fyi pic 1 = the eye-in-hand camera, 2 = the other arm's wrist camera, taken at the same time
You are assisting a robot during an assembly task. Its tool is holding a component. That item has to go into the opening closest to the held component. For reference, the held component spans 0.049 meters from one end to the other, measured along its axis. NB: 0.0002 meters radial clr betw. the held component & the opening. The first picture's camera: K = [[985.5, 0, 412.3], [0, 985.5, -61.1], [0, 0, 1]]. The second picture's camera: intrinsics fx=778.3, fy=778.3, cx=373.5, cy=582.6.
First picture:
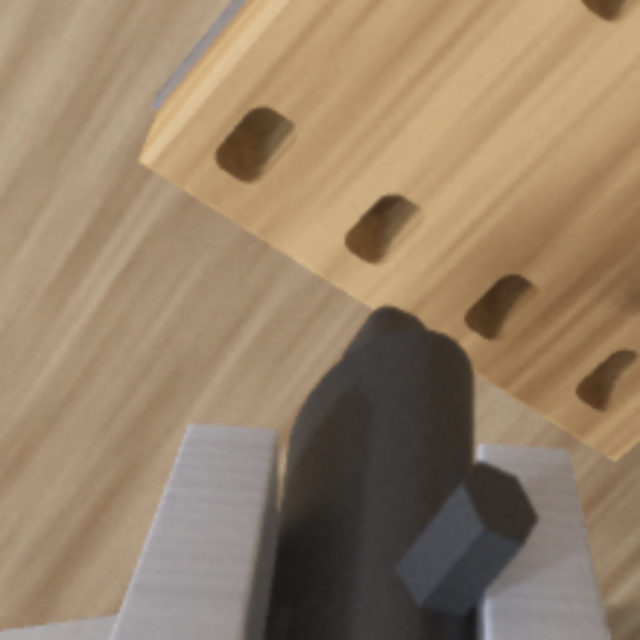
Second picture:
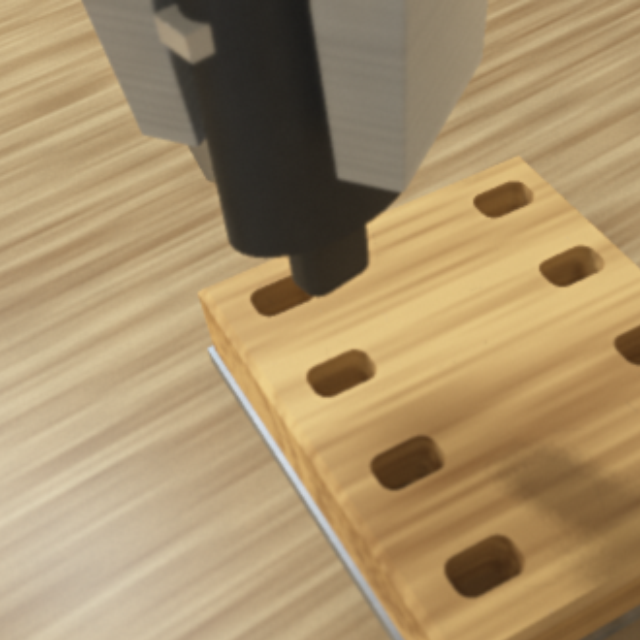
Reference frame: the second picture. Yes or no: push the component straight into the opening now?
No. Turn the component 10° clockwise, as seen from its back end. Then slide it straight in.

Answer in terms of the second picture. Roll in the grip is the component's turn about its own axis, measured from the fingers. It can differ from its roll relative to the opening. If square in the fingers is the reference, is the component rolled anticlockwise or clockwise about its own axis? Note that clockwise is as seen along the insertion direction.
Clockwise
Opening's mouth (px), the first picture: (384, 230)
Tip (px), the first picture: (383, 343)
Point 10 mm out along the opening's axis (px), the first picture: (384, 282)
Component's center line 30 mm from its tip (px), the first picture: (367, 608)
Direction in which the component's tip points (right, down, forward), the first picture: [0.02, -0.35, 0.94]
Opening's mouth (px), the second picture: (341, 373)
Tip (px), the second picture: (331, 271)
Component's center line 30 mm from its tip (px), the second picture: (297, 35)
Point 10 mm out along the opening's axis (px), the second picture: (336, 326)
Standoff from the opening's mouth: 20.1 mm
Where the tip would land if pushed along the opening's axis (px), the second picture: (341, 372)
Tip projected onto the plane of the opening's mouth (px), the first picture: (385, 229)

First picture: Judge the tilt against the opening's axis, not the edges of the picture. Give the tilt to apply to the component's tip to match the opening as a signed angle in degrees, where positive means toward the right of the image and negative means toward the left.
-2°

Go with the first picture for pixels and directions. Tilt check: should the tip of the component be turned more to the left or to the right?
left
